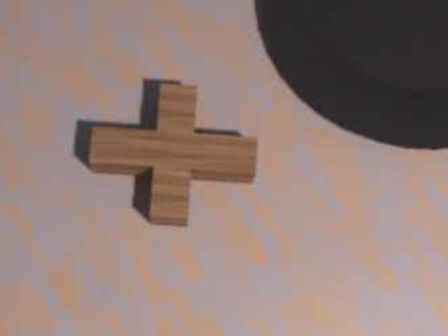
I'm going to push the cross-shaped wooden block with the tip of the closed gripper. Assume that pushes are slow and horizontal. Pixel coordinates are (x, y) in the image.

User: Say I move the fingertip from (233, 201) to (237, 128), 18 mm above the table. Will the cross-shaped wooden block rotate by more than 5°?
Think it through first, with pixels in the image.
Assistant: In the image, it goes mostly up.
The center of mass is at (174, 155).
The push's line passes right of the center of mass.
Pushing up, right of the center of mass, turns it counterclockwise.
Answer: Yes.
